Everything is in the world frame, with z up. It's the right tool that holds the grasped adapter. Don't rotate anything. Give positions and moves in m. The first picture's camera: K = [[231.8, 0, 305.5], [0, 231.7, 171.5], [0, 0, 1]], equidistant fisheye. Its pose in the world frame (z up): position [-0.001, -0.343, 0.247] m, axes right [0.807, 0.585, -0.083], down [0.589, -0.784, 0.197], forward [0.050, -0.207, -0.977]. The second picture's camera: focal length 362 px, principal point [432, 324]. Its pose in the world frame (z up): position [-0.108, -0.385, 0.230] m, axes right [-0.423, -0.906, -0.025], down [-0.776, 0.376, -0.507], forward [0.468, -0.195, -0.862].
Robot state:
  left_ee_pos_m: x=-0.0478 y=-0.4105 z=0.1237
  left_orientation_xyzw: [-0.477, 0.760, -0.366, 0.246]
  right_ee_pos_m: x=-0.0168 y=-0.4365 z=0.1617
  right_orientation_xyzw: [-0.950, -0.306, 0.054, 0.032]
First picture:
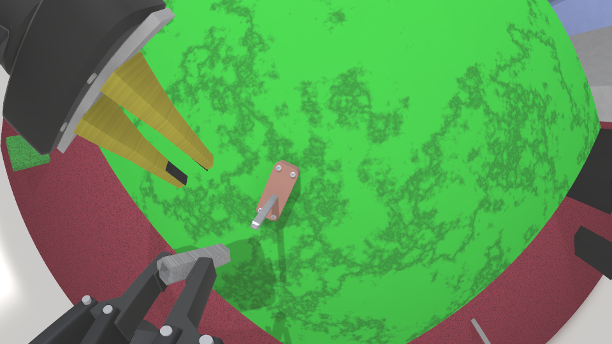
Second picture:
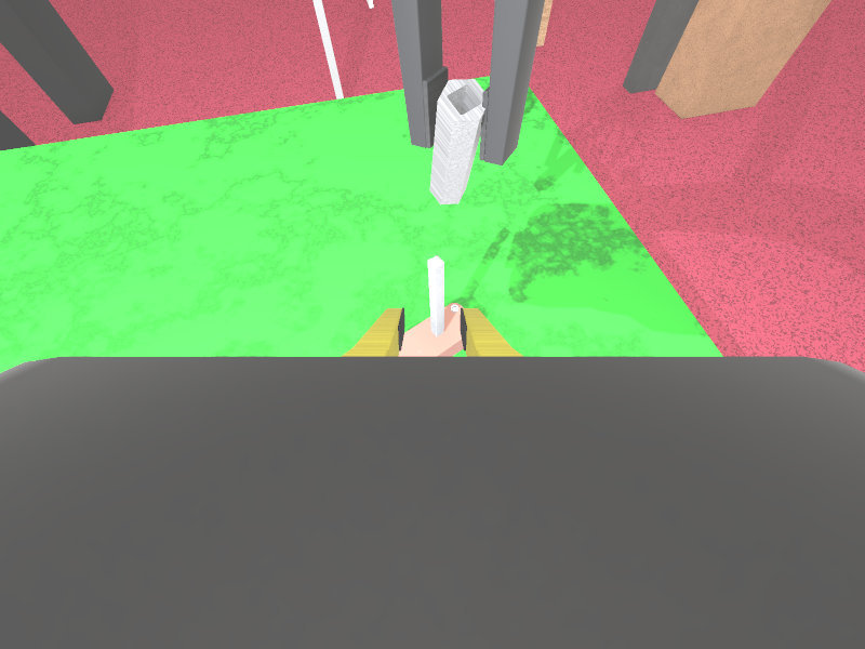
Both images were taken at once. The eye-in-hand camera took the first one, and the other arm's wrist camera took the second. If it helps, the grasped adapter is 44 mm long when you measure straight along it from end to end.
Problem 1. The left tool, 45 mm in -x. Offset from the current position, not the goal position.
x=-0.0450 y=0.0000 z=0.0000
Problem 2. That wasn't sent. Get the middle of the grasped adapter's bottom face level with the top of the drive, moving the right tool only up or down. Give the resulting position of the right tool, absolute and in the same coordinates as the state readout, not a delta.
x=-0.0168 y=-0.4365 z=0.1161
